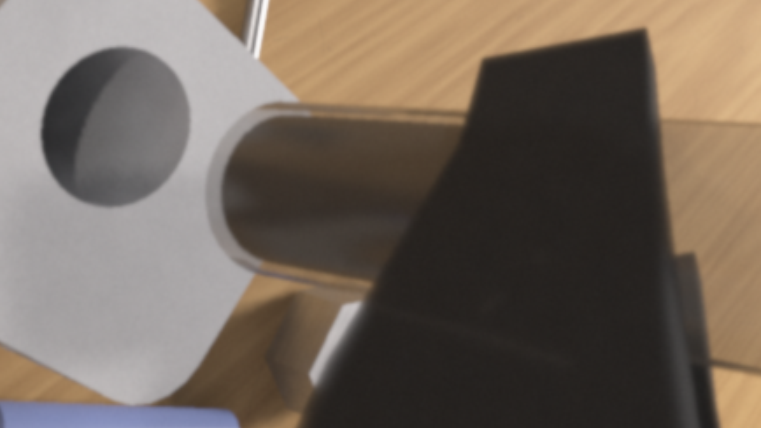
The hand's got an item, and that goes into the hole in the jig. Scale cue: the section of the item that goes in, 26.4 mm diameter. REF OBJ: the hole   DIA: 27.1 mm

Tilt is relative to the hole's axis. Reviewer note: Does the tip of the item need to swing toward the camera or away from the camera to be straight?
The tip needs to swing 5° toward the camera.
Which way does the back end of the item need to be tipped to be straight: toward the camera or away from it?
The back end needs to be tipped away from the camera.
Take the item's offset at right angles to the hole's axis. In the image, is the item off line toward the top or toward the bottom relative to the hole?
Toward the bottom
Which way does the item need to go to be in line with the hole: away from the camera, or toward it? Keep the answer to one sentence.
It needs to go toward the camera.
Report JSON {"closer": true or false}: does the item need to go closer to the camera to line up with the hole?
{"closer": true}
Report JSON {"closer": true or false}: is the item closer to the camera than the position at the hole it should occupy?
{"closer": false}
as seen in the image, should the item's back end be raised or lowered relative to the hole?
it should be lowered.
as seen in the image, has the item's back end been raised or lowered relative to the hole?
it's been raised.
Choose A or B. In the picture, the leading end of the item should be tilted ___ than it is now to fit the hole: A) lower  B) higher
B
